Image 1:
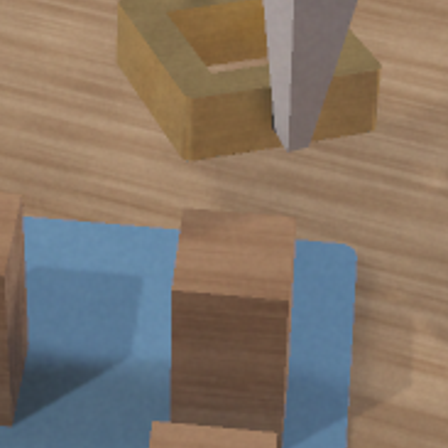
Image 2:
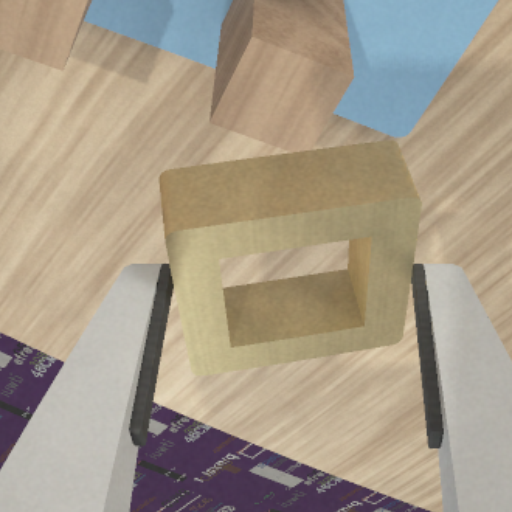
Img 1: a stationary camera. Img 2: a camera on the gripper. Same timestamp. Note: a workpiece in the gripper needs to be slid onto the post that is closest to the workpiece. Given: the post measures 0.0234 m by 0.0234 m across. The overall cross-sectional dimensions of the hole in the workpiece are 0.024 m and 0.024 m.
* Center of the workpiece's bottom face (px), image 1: [242, 94]
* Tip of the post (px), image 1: [234, 253]
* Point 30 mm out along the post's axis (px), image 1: [238, 142]
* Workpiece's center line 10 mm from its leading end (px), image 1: [245, 49]
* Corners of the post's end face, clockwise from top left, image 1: [183, 207], [296, 217], [289, 300], [171, 290]
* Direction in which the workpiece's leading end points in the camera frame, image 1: [-0.02, 0.90, 0.44]
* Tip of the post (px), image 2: [280, 100]
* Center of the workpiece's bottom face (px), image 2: [283, 235]
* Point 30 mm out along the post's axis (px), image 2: [280, 188]
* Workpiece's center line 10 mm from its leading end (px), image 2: [293, 279]
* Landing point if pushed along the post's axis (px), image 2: [282, 103]
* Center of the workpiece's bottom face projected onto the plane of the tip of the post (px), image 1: [238, 250]
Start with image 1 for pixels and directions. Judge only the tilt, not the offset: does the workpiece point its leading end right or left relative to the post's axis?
Left
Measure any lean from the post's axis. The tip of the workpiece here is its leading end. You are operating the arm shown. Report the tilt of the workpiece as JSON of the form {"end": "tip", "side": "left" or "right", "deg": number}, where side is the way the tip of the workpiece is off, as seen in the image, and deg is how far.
{"end": "tip", "side": "left", "deg": 1.6}
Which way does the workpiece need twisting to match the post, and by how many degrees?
Clockwise, 26.3°
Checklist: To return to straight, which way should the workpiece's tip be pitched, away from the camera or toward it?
The tip should be pitched 10.7° away from the camera.
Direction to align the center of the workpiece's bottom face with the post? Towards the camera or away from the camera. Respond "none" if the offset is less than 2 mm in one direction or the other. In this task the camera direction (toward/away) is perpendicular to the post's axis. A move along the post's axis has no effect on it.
none
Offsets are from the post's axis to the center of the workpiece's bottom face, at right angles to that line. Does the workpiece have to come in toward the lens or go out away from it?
in
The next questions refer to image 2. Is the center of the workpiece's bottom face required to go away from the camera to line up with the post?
No
